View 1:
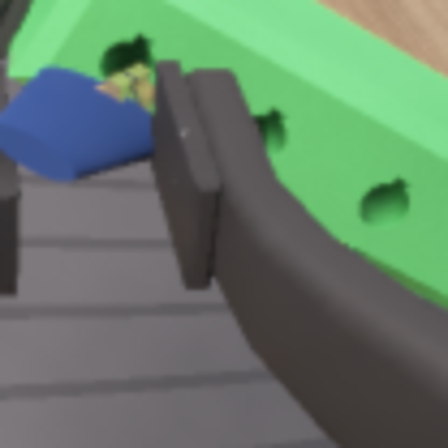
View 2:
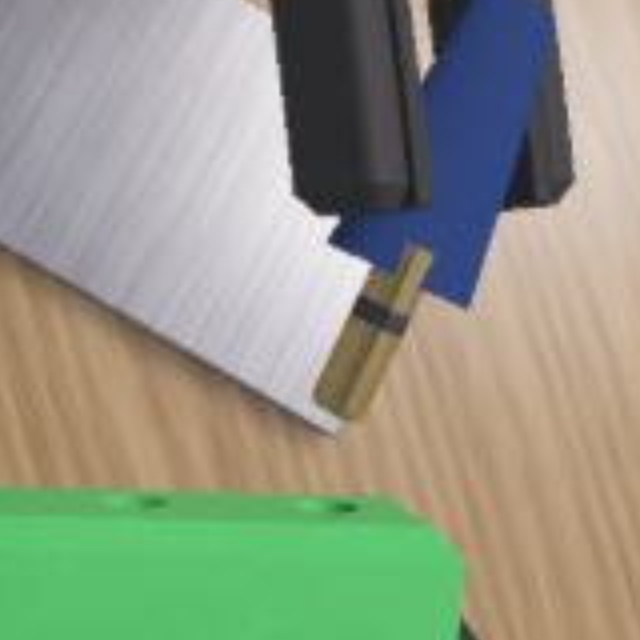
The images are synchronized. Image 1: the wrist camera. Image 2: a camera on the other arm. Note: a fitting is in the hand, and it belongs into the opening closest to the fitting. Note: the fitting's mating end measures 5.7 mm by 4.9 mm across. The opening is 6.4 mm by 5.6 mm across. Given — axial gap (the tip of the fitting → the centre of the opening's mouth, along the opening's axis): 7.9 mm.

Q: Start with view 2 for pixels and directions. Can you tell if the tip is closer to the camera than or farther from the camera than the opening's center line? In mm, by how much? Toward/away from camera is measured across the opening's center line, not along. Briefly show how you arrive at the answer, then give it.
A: View 2: tip at [334, 412], opening at [327, 506]
View 1: tip at [131, 95], opening at [127, 65]
Let g be the gap along the axis, d the offset away from view 2's camera, and s the offset to the right in view 2
s ≈ 0.2 mm
In view 2 it looks 7.8 mm out along the axis: 0.99 g + 0.17 d = 7.8
In view 1 it looks -0.1 mm across the axis (right is positive): -0.8 d - 0.6 s = -0.1
Solving: g = 7.9 mm, d = 0.0 mm
Answer: 0.0 mm

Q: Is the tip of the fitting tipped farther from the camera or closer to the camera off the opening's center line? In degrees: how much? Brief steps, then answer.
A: If it were straight, the fitting would be seen about 84° from end-on
It's seen about 83° from end-on
Its back end leans 84 - 83 = 1° closer to the camera, so its tip points farther from the camera
Answer: farther, 1°

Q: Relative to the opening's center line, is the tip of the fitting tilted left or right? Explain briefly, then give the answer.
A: Tip at [334, 412]
30 mm back along its center line: [483, 82]
If it were straight, that would be at [345, 50]
The difference has a component of 137.9 px right
At about 12.05 px/mm, that's 137.9 / 12.05 = 11.4 mm
Its back end leans asin(11.4 / 30) = 22° that way, so its tip points left
Answer: left

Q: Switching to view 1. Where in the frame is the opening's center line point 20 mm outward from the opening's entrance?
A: [139, 151]

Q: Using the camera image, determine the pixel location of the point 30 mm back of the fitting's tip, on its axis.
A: [57, 138]

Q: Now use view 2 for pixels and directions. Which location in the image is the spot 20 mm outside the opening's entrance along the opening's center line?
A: [339, 266]

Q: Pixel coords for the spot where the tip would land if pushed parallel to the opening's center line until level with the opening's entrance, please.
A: [328, 506]

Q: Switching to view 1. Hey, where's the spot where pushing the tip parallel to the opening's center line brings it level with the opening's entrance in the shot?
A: [126, 64]
